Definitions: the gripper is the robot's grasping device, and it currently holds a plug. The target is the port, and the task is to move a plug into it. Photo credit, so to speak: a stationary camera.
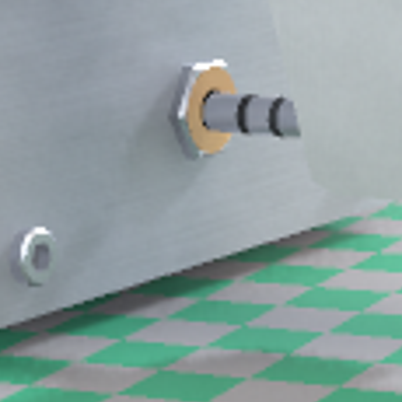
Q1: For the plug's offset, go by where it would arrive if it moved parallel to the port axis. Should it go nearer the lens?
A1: No
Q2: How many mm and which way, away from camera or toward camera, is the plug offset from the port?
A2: 2 mm toward the camera.
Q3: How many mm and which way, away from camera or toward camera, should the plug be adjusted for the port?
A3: 2 mm away from the camera.
